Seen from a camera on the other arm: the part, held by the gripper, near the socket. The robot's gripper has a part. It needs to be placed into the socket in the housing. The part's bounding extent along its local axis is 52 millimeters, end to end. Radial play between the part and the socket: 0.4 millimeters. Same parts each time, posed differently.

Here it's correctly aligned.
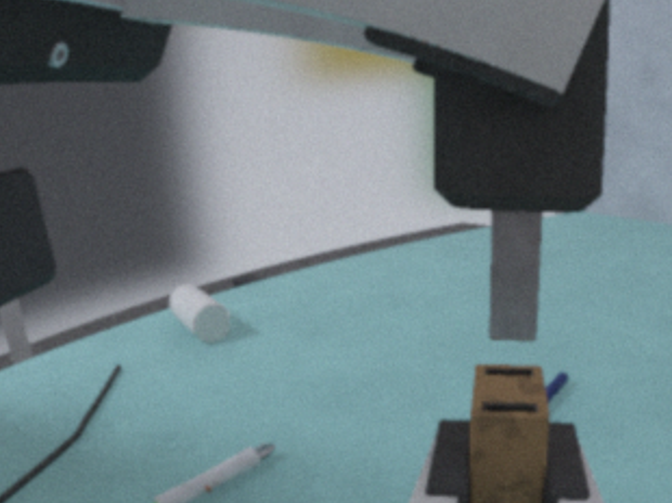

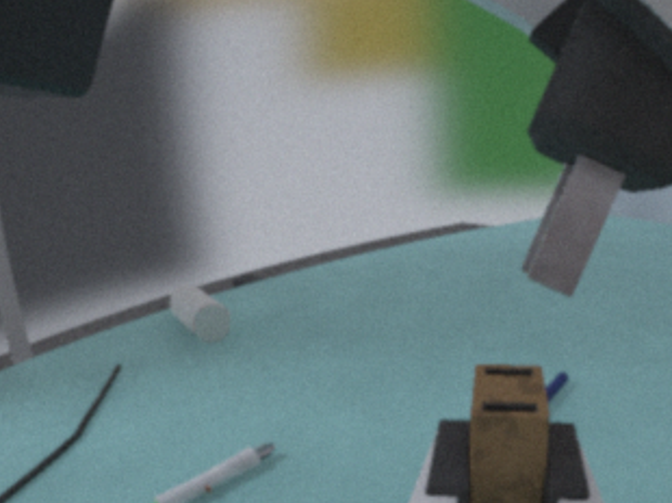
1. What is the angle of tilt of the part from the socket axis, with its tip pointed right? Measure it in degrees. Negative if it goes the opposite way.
-20
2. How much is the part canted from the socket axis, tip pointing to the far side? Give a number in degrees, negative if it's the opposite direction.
-10
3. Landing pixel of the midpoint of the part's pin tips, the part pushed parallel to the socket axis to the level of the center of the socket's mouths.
(537, 389)
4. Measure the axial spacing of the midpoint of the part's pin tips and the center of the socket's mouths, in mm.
16.4

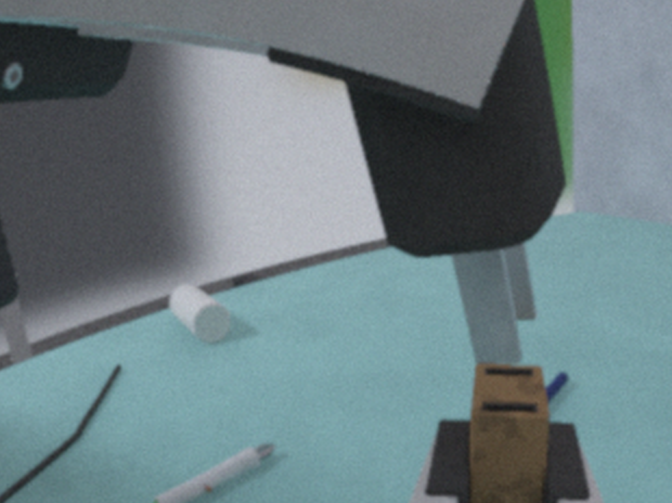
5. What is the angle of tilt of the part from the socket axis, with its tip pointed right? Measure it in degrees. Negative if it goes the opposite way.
11
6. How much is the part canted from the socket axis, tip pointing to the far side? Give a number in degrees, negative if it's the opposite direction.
8
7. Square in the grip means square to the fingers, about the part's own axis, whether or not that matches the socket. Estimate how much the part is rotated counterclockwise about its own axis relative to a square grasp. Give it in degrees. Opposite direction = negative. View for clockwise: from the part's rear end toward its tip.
-13
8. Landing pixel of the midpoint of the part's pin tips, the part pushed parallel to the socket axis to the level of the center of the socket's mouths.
(507, 388)
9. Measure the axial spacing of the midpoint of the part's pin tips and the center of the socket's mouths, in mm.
7.7

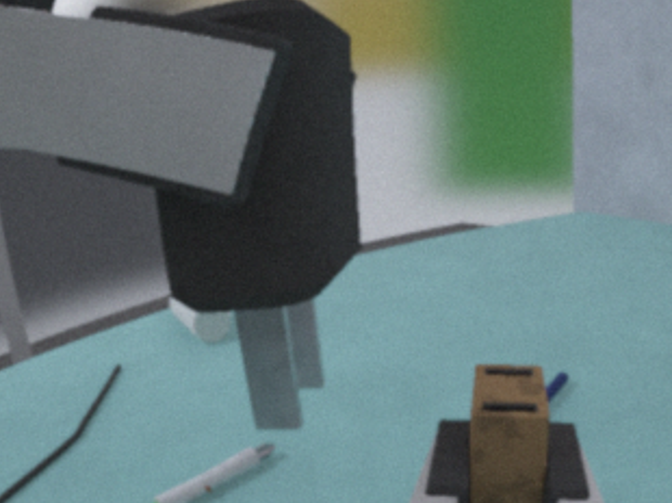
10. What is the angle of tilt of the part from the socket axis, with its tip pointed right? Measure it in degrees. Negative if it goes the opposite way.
2
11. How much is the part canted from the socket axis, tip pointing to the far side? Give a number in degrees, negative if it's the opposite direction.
0
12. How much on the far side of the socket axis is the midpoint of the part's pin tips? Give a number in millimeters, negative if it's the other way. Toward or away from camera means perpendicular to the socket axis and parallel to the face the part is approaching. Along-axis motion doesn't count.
-4.8
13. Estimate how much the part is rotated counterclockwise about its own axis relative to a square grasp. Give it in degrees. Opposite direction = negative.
-1
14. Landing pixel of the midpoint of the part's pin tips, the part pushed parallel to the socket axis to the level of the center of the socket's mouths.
(293, 413)
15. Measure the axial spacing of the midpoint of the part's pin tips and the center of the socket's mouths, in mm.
1.0

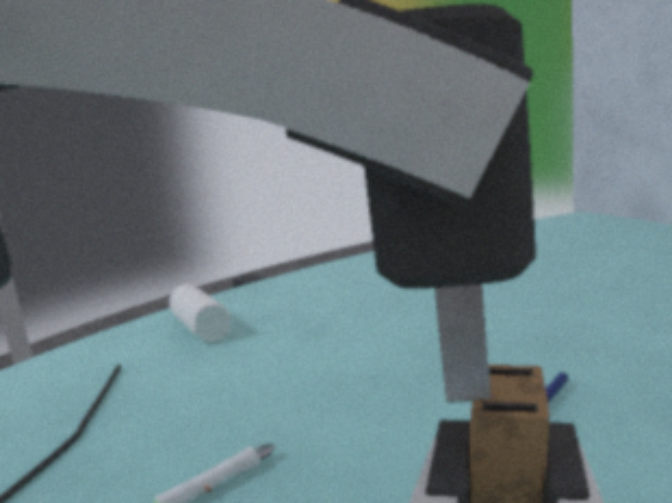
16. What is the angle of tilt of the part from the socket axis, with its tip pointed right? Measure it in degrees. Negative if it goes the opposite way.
5
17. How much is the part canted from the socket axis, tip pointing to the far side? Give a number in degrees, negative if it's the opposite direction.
-1
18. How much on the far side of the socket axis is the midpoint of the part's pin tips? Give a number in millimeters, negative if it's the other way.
0.6
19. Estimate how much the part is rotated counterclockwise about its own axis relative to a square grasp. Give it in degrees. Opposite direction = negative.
1
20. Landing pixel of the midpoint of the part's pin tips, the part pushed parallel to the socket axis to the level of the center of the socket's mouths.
(468, 385)
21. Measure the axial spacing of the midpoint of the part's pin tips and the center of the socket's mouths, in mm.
0.5

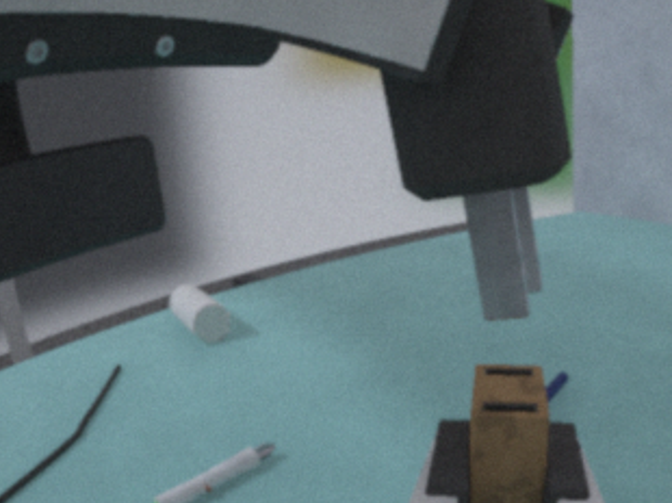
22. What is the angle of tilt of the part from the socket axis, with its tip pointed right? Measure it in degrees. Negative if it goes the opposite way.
10
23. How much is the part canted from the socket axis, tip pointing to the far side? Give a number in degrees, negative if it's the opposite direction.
-1
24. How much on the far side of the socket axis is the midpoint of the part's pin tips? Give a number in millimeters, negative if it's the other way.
3.3
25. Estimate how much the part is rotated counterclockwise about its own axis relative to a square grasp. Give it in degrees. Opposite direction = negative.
9
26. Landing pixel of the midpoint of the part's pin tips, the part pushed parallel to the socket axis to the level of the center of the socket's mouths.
(513, 379)
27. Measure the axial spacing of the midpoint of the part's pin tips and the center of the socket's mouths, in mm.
12.0

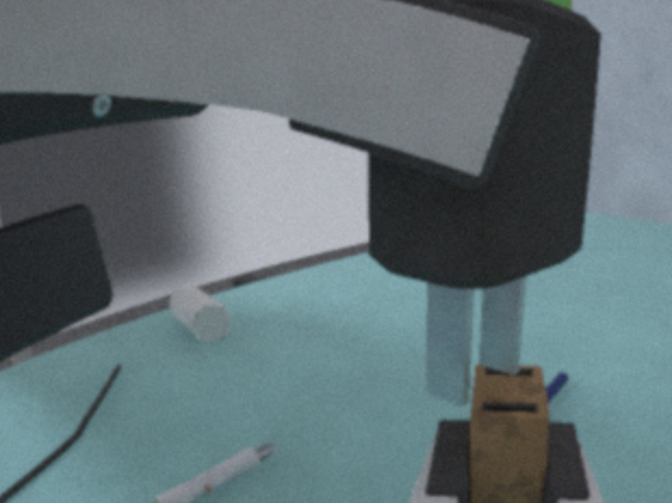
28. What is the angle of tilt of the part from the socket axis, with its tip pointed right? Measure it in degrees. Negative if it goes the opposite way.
-2
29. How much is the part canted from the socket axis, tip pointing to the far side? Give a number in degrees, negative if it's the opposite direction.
2
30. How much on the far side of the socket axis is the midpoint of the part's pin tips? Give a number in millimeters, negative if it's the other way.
-3.1
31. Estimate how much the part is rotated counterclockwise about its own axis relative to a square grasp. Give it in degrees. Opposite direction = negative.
-21
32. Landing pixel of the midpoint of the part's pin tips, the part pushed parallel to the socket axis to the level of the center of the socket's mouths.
(473, 396)
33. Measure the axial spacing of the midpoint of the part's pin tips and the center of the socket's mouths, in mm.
2.0

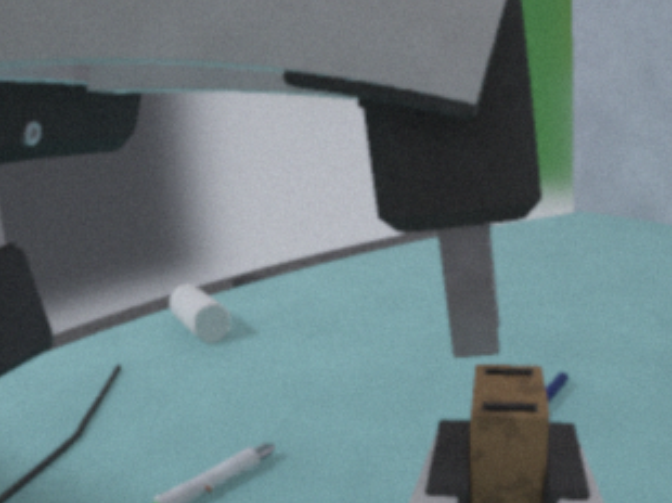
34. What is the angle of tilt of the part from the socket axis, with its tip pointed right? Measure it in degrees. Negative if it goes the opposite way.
7
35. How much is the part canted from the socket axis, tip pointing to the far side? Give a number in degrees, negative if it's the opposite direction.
-3
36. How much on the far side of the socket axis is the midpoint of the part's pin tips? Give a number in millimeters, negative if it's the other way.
-0.2
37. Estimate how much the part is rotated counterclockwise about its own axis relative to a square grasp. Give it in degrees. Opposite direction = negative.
0
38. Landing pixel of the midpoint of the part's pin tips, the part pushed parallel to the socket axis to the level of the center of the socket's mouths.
(477, 388)
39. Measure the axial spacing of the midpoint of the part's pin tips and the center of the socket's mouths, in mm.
7.4
